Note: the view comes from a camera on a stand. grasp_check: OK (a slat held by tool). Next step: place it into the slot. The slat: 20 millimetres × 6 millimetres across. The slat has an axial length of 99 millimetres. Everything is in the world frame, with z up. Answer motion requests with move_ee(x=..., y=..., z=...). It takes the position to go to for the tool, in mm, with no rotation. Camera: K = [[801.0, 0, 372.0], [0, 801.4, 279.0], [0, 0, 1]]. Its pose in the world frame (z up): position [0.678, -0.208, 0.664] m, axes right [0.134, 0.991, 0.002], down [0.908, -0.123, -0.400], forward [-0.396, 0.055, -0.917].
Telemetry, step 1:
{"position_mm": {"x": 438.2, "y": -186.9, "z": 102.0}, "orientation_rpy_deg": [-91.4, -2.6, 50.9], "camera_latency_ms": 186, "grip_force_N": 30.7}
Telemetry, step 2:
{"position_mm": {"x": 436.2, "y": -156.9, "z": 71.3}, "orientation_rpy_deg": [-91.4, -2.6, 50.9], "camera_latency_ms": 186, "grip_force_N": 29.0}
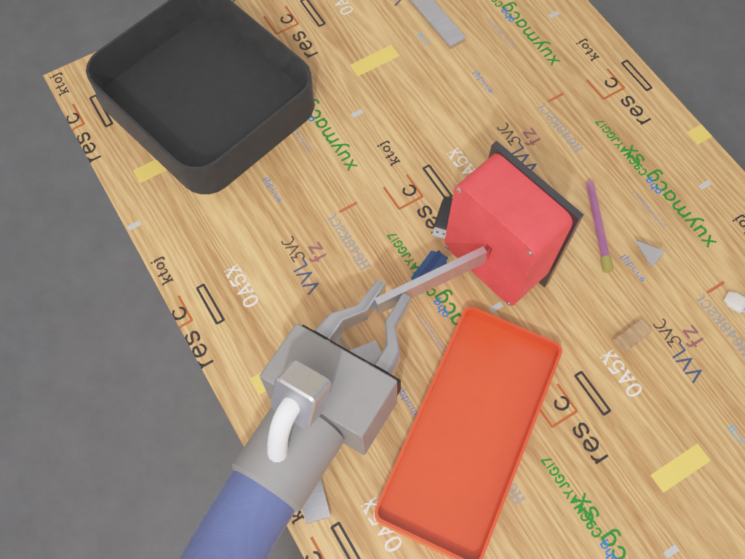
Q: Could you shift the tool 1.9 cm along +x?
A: move_ee(x=455.2, y=-156.9, z=71.3)
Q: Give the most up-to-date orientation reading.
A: [-91.4, -2.6, 50.9]
